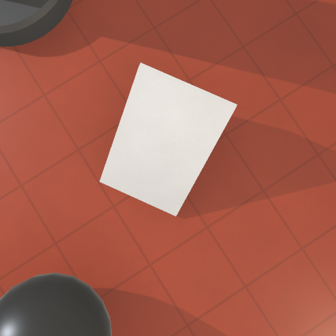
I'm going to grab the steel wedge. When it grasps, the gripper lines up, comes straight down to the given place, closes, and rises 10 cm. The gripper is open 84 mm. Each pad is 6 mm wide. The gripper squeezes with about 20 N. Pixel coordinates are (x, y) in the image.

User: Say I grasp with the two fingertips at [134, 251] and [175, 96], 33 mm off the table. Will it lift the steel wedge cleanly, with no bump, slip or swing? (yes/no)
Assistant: no
